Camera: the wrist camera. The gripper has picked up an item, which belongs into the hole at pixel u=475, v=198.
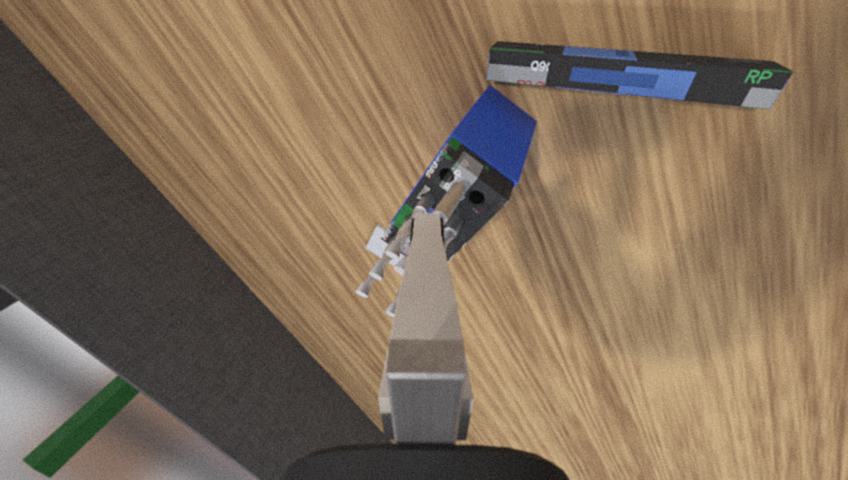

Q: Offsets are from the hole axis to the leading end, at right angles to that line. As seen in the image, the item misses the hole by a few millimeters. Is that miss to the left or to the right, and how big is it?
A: To the left, 11 mm

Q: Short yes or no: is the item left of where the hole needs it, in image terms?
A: Yes

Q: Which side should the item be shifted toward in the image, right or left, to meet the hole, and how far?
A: Right, 11 mm

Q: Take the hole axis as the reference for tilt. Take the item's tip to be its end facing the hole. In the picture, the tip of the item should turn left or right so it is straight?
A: left

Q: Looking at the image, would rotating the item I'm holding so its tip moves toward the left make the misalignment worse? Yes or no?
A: No

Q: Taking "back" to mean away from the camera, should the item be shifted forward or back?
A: back

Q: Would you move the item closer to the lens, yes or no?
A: No
